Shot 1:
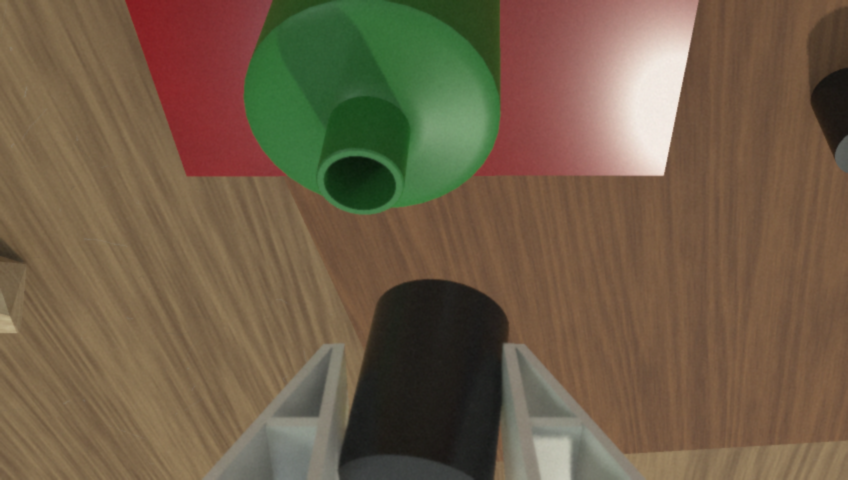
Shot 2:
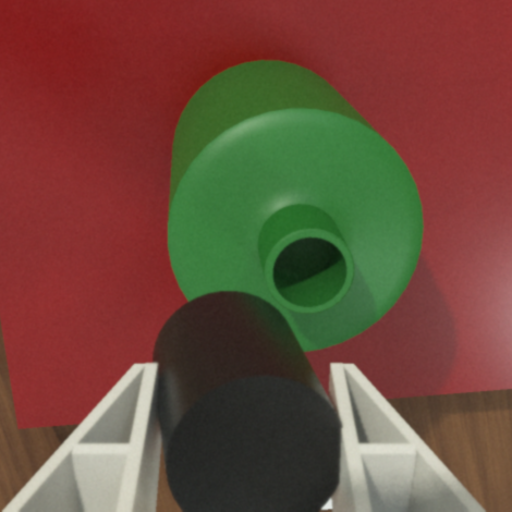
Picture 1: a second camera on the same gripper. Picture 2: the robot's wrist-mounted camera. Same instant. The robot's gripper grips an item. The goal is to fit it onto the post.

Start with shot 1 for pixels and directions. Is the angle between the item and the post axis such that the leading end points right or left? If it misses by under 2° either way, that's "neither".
right

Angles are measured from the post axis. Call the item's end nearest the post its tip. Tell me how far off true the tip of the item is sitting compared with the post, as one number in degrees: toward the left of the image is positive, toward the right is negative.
-5°

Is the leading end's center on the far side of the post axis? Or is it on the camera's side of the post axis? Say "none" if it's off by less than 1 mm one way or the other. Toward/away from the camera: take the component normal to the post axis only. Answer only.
camera's side

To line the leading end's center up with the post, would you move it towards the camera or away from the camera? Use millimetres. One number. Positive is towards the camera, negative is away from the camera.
-2.6

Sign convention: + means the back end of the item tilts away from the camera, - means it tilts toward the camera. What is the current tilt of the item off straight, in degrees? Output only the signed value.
+3
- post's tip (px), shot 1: (359, 183)
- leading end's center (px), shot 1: (441, 321)
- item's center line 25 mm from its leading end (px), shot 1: (416, 470)
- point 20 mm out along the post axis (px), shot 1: (345, 264)
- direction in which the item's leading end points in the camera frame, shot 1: [0.15, -0.73, 0.66]
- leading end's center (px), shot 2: (225, 358)
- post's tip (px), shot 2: (309, 272)
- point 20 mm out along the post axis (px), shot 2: (326, 317)
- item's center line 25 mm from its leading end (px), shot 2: (252, 445)
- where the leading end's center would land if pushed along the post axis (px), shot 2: (217, 279)
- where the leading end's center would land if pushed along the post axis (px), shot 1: (449, 184)
